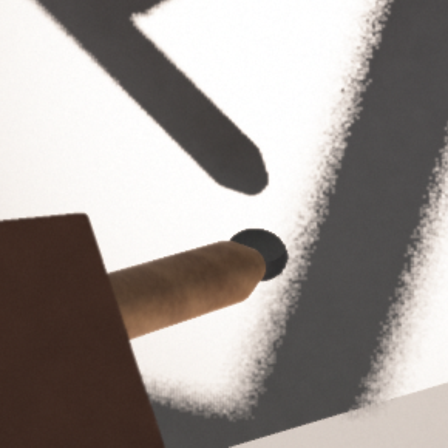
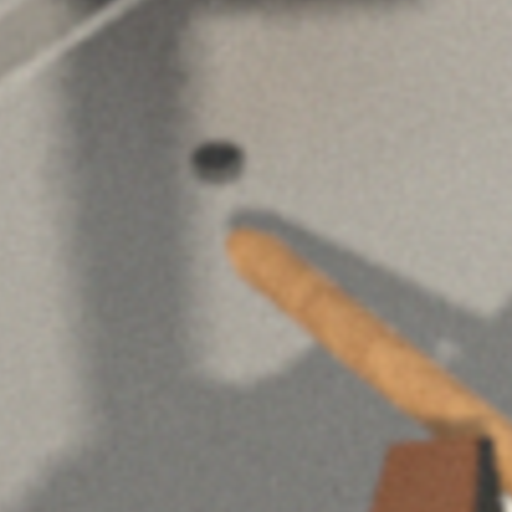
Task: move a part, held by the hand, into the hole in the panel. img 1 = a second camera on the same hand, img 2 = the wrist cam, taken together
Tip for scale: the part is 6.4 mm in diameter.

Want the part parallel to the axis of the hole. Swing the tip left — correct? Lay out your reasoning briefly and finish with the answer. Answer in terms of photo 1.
Tip at (250, 265)
20 mm back along its center line: (129, 302)
If it were straight, that would be at (236, 378)
The difference has a component of 115.9 px left
At about 11.04 px/mm, that's 115.9 / 11.04 = 10.5 mm
Its rear end leans asin(10.5 / 20) = 32° that way, so its tip points right
Final answer: yes
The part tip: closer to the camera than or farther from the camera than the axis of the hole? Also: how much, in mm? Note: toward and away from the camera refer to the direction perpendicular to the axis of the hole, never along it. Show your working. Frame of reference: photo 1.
Photo 1: tip at (250, 265), hole at (256, 255)
Photo 2: tip at (236, 240), hole at (218, 163)
Let g be the gap along the axis, d the offset away from photo 1's camera, and s the offset to the right in photo 1
s ≈ -0.4 mm
In photo 1 it looks 1.1 mm out along the axis: 0.51 g + 0.86 d = 1.1
In photo 2 it looks 9.4 mm out along the axis: 0.5 g - 0.86 d = 9.4
Solving: g = 10.4 mm, d = -4.9 mm
Final answer: closer, 4.9 mm
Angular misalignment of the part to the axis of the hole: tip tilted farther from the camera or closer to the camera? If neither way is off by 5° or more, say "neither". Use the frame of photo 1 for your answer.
farther
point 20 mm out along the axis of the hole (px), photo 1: (243, 359)
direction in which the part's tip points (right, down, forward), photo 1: [0.68, -0.06, 0.73]
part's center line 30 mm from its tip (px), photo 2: (414, 382)
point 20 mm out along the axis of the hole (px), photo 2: (234, 252)
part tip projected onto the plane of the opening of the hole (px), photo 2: (228, 195)
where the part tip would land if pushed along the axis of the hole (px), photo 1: (257, 215)
